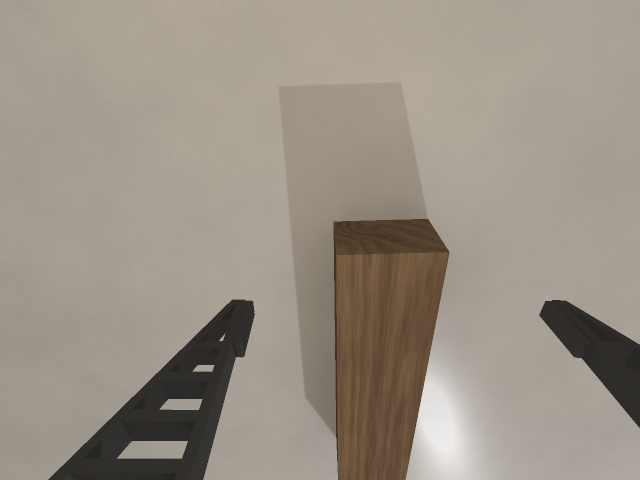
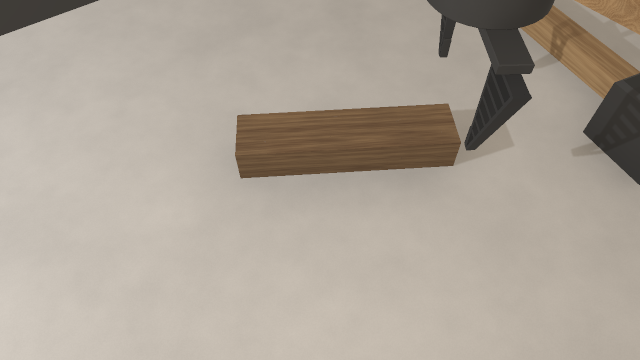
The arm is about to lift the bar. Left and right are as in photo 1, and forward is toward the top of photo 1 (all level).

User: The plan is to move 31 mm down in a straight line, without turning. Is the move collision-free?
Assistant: Yes.
